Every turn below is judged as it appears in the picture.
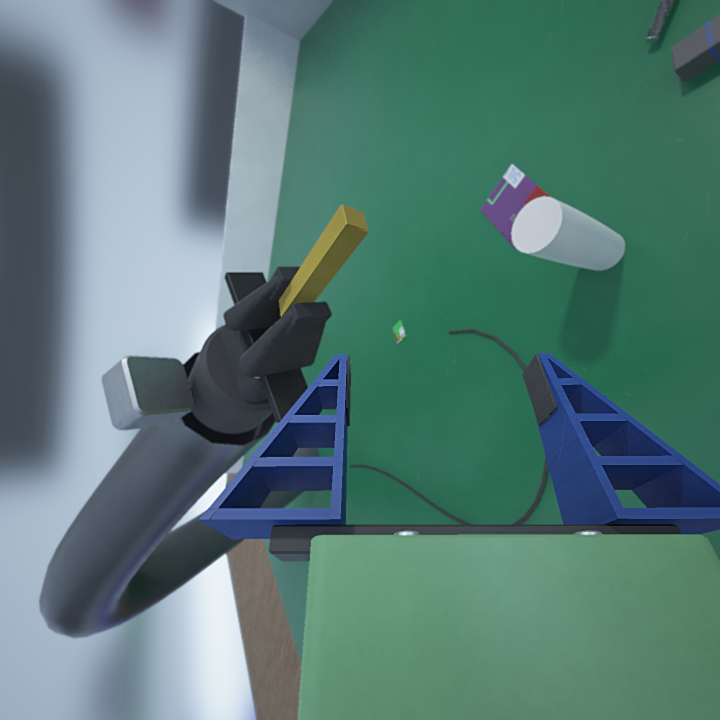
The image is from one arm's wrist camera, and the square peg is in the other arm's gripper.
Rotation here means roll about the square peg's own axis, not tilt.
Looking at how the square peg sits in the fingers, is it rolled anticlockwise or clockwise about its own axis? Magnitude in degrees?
15° clockwise

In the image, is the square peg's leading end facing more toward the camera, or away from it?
Toward
